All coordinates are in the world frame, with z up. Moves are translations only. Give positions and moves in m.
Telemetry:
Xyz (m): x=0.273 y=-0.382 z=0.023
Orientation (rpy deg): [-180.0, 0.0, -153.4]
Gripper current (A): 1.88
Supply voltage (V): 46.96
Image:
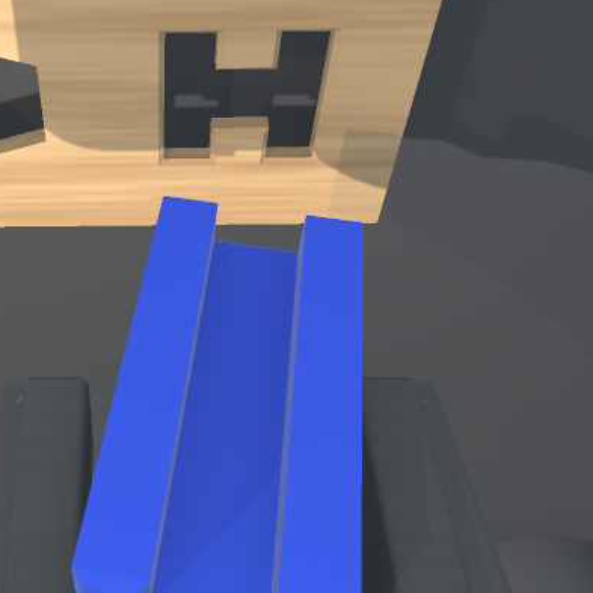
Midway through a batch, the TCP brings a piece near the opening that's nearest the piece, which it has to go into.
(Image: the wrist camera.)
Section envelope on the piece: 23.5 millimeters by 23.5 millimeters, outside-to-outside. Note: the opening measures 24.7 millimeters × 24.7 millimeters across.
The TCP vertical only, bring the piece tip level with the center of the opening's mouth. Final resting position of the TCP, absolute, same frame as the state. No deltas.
x=0.273 y=-0.382 z=-0.010
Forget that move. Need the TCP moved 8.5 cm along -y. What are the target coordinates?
x=0.273 y=-0.467 z=0.023
